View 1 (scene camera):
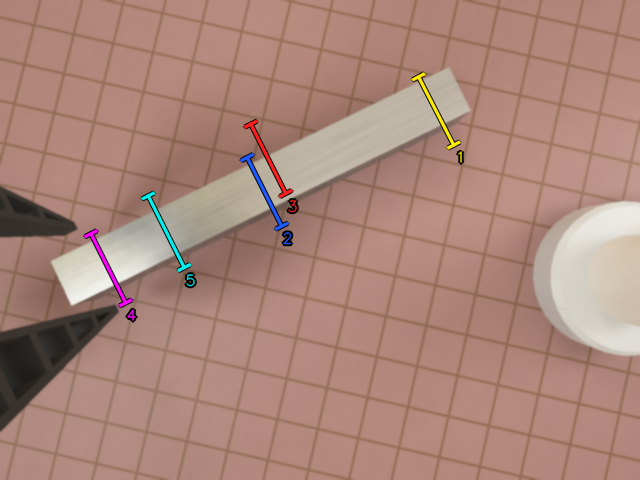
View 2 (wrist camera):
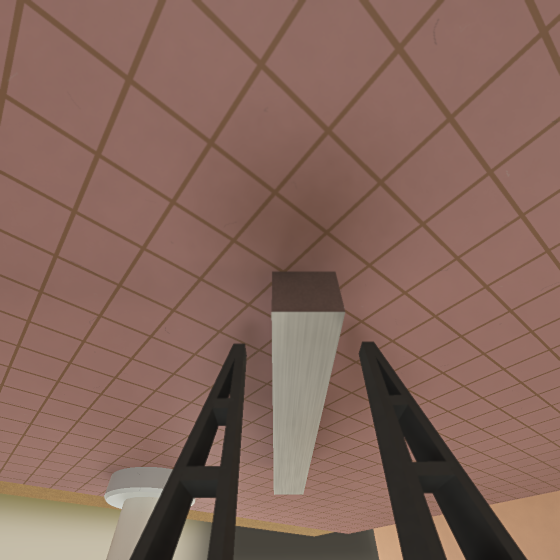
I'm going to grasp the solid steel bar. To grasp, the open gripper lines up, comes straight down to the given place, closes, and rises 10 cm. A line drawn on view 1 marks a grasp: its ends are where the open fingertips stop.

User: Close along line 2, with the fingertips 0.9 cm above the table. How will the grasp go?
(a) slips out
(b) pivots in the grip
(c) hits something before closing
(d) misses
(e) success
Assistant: e
